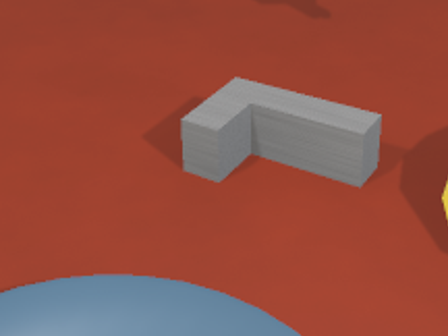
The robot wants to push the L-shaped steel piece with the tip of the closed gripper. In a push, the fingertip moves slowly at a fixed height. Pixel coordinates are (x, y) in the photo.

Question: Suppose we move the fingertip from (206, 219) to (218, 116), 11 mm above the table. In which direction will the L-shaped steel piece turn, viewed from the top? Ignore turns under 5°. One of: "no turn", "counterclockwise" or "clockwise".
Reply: clockwise
